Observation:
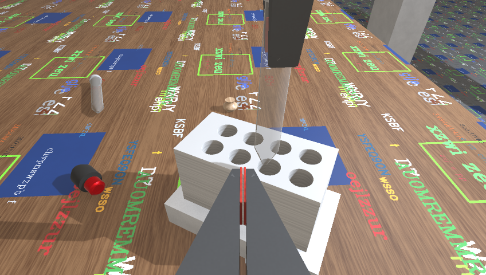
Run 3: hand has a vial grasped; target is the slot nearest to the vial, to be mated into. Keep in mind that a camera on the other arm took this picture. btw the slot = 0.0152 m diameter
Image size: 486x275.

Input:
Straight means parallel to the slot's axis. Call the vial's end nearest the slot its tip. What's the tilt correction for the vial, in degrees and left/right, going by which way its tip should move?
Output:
1.5° right

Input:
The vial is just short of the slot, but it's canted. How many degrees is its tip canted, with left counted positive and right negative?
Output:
+1.5°

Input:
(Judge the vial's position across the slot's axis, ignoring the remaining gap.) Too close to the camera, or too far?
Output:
Too close.

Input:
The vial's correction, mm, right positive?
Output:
2.7 mm

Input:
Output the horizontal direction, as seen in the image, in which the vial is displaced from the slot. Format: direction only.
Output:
left

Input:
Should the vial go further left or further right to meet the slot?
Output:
right
